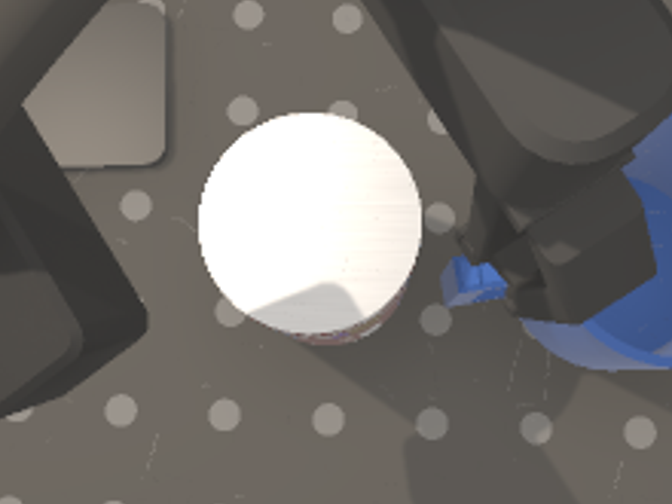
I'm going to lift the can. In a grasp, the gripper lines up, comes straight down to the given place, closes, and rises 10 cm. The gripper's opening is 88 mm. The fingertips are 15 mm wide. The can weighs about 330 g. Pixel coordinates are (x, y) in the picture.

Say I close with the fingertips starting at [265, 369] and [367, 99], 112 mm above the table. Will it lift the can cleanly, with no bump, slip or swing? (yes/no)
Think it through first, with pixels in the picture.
Way in: clear.
The fingers overlap it by 10 mm from their tips.
Width at the pads: 65 mm
Once gripped, the pads press on it head-on.
Weight: about 330 g
Center of mass: [320, 245], 2 mm horizontally from the middle of where it's gripped
The pads can hold that.
Answer: yes
